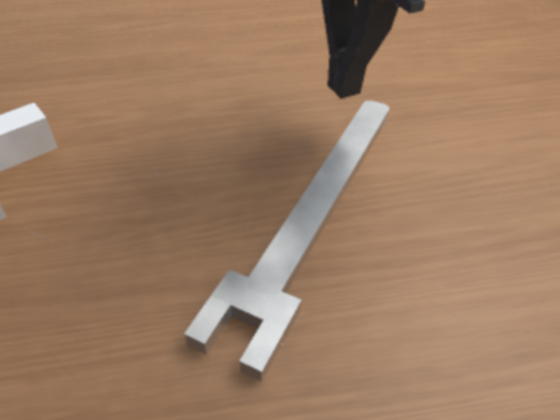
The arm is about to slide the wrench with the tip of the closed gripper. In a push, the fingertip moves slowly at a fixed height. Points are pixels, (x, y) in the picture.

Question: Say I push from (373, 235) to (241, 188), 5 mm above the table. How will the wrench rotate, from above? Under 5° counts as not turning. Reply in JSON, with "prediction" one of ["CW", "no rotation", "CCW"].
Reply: {"prediction": "CCW"}
